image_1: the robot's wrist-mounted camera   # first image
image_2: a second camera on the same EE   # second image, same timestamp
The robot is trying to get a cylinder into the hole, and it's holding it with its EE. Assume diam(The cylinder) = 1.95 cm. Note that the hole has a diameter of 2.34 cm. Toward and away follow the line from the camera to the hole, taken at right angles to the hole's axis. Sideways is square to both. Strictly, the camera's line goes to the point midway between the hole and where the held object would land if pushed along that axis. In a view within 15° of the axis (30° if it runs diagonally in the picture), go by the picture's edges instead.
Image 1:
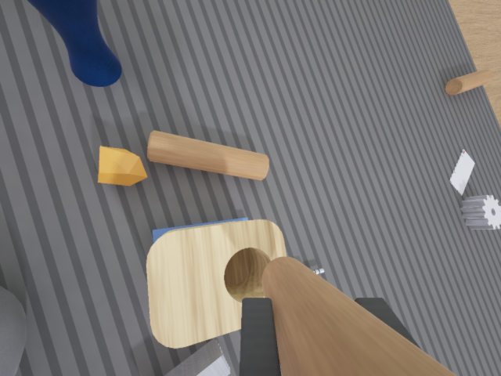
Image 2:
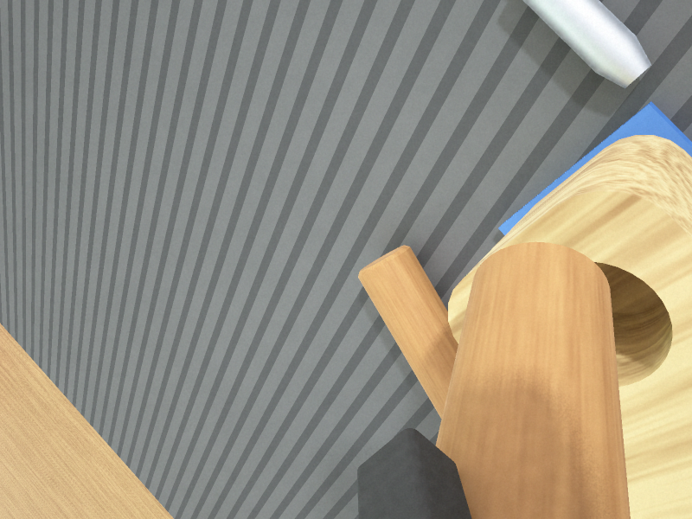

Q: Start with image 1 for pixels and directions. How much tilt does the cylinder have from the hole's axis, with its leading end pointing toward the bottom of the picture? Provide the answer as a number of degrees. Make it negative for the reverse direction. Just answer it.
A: -10
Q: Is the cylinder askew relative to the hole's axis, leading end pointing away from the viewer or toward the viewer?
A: Away
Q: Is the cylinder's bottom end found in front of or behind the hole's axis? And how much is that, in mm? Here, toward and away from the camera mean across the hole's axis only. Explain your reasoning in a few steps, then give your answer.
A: Image 1: leading end at (285, 280), hole at (249, 274)
Image 2: leading end at (538, 289), hole at (589, 326)
Let g be the gap along the axis, d the offset away from image 1's camera, and s the offset downward in image 1
s ≈ -5.0 mm
In image 1 it looks 13.6 mm out along the axis: 0.39 g + 0.92 d + 0.06 s = 13.6
In image 2 it looks -2.6 mm out along the axis: 0.48 g - 0.82 d - 0.3 s = -2.6
Solving: g = 10.0 mm, d = 10.9 mm
Answer: 10.9 mm behind
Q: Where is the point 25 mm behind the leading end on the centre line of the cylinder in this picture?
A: (299, 301)
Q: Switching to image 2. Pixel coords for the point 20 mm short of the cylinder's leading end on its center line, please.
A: (530, 393)
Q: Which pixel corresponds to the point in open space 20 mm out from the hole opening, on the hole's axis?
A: (563, 392)
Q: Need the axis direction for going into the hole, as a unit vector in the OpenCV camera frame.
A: [0.55, -0.35, 0.76]
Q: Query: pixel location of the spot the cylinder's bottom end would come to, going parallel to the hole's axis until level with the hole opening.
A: (553, 265)
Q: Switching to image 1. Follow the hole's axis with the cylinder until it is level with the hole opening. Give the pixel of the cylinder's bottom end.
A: (274, 275)
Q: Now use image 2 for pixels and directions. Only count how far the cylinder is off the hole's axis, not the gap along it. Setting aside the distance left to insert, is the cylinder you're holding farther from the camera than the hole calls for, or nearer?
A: Nearer
